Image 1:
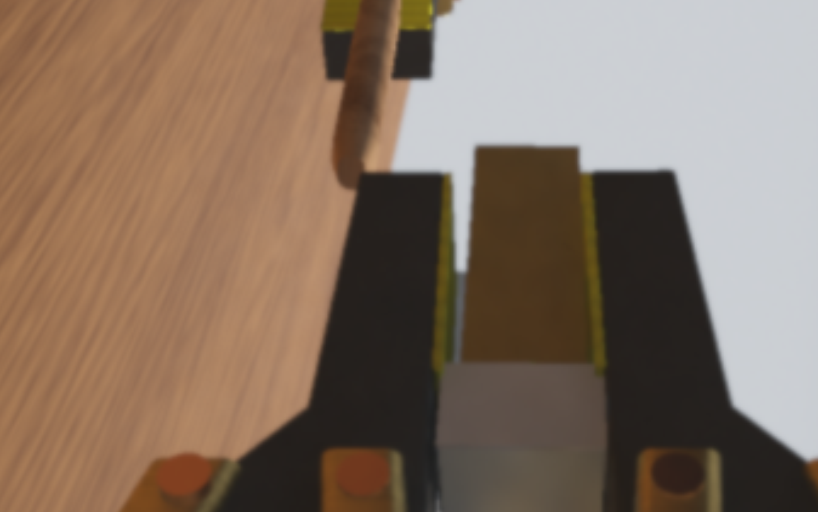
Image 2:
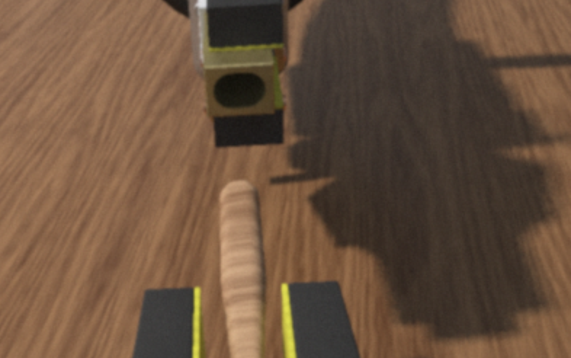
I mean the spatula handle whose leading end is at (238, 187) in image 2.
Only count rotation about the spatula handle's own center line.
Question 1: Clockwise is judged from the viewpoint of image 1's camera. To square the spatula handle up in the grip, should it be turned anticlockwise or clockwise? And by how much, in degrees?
anticlockwise, 6°
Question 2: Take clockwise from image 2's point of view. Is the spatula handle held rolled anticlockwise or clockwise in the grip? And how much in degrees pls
anticlockwise, 6°
